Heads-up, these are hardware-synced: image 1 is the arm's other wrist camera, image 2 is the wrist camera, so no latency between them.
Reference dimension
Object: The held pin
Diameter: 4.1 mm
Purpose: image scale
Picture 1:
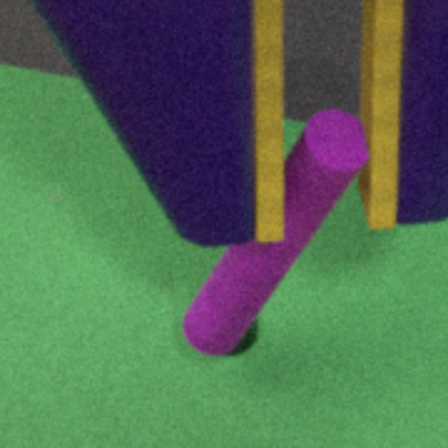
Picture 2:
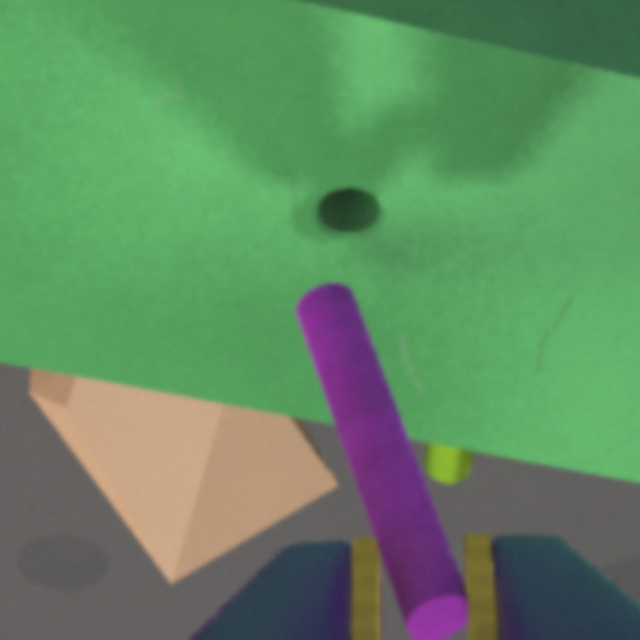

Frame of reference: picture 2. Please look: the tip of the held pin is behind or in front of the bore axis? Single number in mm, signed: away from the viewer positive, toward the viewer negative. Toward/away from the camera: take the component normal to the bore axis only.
2.6
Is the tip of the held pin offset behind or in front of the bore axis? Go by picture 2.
behind
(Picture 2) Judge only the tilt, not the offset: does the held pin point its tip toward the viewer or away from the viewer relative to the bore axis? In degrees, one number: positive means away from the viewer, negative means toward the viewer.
1
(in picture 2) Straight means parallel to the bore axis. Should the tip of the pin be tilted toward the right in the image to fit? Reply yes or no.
yes
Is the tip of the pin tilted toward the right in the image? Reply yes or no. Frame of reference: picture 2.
no
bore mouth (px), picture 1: (228, 326)
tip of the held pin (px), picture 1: (211, 328)
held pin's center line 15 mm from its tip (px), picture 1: (279, 227)
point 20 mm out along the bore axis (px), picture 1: (239, 199)
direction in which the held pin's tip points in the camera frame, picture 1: [-0.38, 0.52, 0.77]
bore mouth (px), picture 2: (348, 214)
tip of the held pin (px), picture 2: (325, 305)
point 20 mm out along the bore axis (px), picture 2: (350, 444)
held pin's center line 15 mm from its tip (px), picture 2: (387, 474)
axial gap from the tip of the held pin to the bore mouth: 6.0 mm
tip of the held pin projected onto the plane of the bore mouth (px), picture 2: (325, 241)
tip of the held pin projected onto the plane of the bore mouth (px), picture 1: (209, 362)
